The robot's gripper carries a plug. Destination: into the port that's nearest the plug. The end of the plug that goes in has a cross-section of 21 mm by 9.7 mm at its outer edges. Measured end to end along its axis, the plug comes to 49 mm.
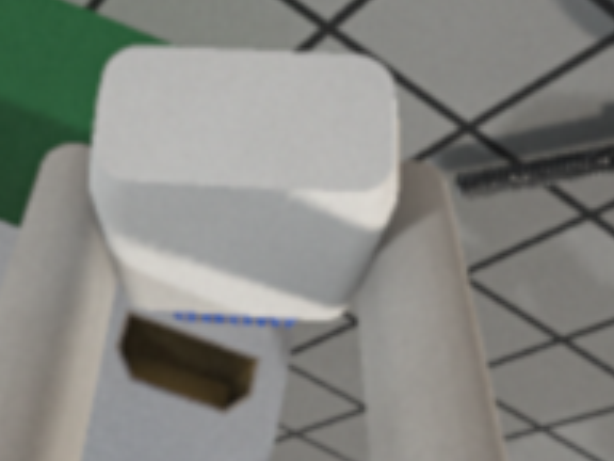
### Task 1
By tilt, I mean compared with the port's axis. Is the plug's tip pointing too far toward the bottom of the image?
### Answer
No
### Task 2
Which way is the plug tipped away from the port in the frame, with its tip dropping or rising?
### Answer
rising
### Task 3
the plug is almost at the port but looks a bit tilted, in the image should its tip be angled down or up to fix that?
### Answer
its tip should be angled down.
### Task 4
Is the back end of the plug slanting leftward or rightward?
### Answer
It slants leftward.
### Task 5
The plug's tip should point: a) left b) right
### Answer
a
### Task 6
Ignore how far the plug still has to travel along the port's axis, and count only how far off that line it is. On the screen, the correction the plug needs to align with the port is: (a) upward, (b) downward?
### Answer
(b) downward
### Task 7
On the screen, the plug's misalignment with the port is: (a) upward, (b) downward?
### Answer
(a) upward
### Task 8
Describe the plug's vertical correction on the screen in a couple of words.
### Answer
Move it down
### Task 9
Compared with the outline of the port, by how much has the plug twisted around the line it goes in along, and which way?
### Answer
Anticlockwise, 11°.
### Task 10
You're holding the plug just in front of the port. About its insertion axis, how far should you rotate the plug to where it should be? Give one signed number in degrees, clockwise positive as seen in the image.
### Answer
+11°
